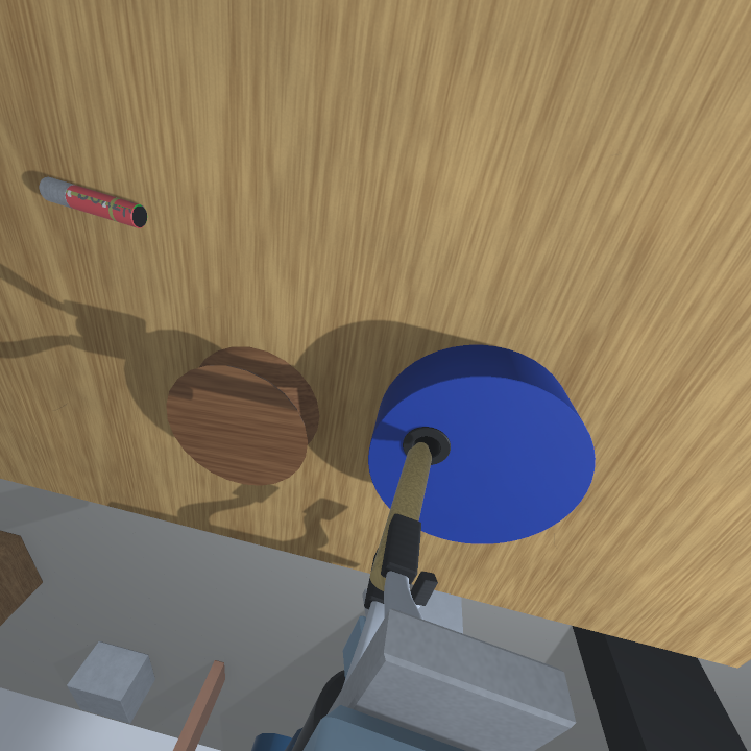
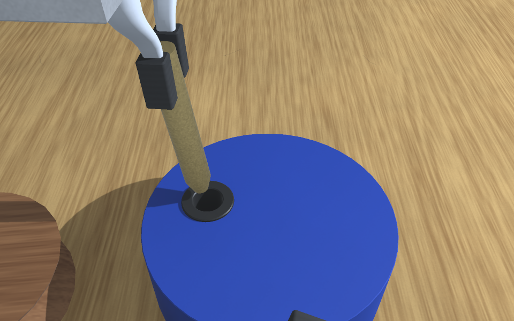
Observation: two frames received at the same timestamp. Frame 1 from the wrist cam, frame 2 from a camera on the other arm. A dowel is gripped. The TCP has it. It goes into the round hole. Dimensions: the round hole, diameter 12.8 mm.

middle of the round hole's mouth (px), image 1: [426, 447]
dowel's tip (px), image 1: [421, 447]
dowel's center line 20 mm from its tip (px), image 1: [414, 477]
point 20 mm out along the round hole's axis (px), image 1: [425, 478]
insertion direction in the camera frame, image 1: [0.15, -0.47, 0.87]
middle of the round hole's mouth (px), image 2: [207, 199]
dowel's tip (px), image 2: [201, 187]
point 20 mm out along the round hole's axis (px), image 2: [203, 166]
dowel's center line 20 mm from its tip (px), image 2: [190, 153]
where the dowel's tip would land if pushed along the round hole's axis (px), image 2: [201, 194]
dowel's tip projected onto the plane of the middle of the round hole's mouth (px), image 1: [422, 441]
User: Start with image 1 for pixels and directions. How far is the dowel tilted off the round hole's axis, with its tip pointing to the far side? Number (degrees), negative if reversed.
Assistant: 2.2
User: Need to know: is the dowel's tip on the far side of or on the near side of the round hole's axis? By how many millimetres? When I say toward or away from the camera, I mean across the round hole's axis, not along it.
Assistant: near side, 3 mm
